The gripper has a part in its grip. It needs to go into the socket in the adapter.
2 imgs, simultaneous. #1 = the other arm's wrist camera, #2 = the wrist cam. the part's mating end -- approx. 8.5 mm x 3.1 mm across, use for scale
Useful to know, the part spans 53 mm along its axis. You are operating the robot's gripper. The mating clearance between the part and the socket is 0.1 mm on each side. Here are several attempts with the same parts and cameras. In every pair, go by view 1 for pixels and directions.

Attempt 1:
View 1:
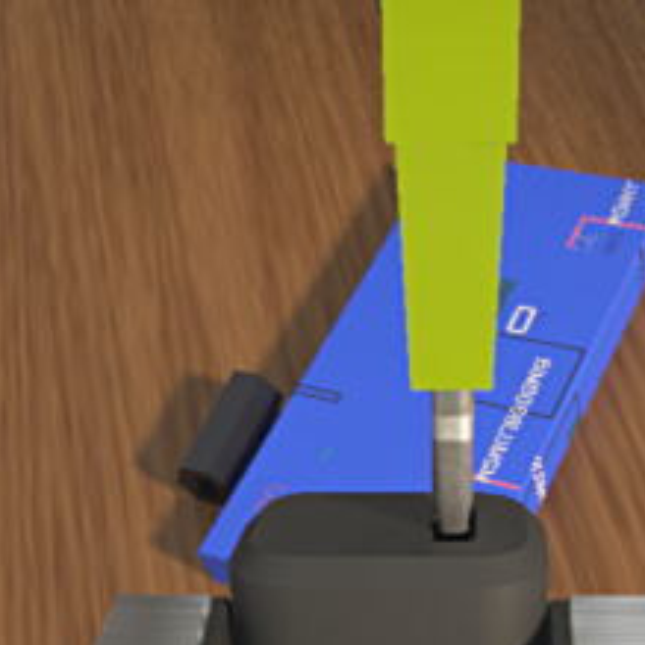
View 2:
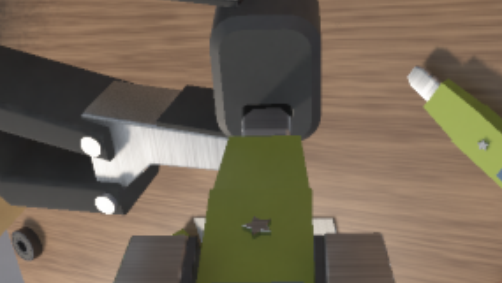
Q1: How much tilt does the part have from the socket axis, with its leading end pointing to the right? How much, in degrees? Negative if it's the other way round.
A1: 0

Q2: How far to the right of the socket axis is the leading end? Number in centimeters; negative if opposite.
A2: 0.00

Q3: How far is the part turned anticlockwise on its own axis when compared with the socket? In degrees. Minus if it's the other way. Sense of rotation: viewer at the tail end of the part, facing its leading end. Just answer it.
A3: 0

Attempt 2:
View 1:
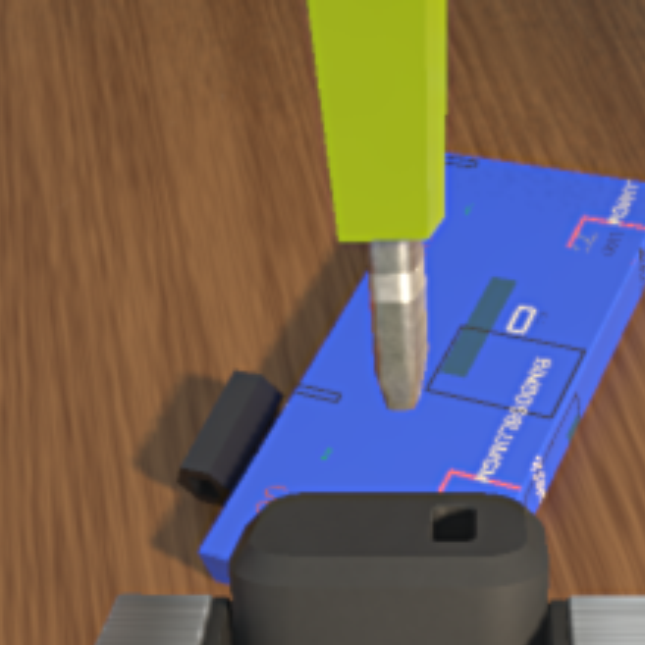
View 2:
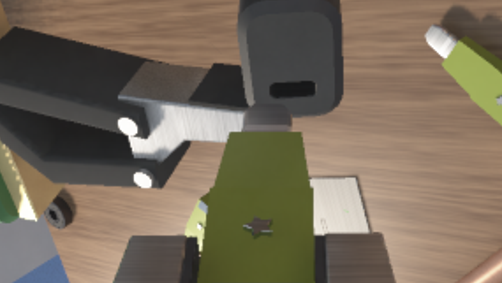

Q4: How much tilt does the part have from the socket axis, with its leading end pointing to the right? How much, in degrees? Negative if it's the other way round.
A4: 2

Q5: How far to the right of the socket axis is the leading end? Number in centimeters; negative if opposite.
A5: -0.36

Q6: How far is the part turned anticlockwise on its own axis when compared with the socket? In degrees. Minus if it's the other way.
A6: -4

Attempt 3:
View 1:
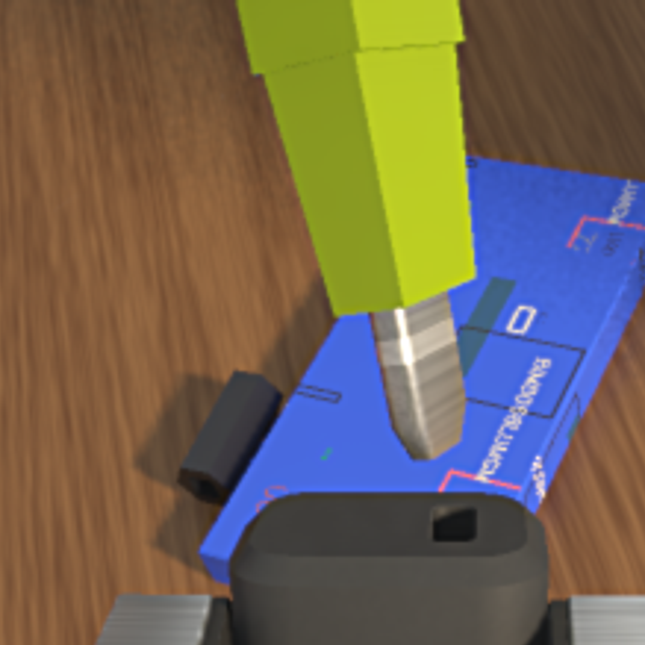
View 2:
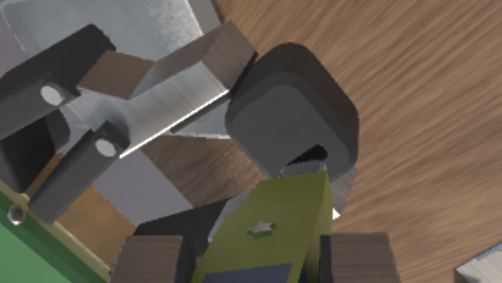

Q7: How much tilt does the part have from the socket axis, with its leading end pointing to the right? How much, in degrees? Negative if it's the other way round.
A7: 10

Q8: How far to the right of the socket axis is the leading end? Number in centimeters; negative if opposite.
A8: -0.13

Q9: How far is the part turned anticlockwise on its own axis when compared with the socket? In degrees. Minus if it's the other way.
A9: -25
